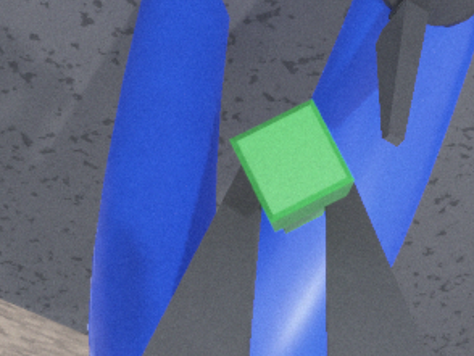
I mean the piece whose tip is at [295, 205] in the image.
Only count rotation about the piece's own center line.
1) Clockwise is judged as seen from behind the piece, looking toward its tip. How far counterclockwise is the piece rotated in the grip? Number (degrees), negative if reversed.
28.1
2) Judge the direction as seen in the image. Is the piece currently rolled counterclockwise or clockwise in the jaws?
counterclockwise
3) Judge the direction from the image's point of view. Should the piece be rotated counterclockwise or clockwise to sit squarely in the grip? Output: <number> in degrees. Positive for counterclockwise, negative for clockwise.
-28.1
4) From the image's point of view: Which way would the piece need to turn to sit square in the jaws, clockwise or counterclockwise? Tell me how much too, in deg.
28.1 degrees clockwise
